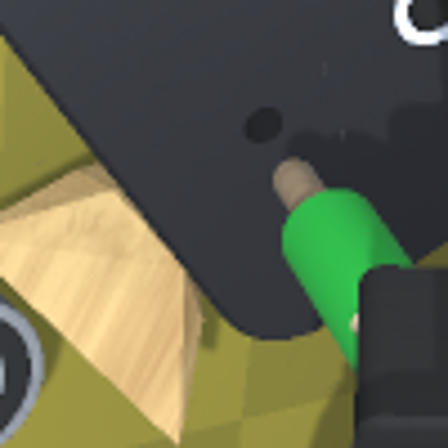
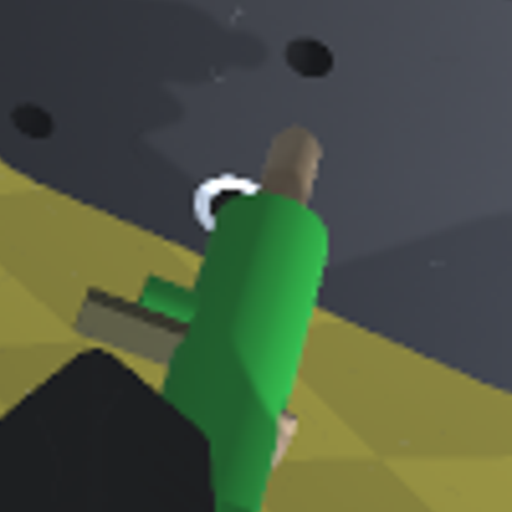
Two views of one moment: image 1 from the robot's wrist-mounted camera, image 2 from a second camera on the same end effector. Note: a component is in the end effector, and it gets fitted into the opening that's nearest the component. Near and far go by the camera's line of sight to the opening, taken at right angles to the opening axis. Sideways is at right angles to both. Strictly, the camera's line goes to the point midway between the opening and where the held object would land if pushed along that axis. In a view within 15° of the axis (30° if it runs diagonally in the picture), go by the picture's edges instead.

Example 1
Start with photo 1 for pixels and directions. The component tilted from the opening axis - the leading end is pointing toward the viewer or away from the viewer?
Away
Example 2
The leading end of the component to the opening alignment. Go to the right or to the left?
Right
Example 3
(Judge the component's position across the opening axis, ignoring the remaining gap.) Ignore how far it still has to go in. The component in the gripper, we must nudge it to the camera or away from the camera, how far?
Away from the camera, 1.8 mm.
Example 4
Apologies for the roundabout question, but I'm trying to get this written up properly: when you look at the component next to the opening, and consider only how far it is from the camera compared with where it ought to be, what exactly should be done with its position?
Move it farther from the camera
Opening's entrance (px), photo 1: (263, 125)
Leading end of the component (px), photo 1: (288, 171)
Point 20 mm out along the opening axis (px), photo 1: (345, 235)
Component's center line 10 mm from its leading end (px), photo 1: (324, 226)
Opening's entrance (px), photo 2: (308, 57)
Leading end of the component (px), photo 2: (298, 139)
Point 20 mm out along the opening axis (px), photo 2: (240, 218)
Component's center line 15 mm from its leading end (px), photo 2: (261, 270)
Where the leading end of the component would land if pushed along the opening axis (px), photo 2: (330, 60)
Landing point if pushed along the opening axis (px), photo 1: (249, 118)
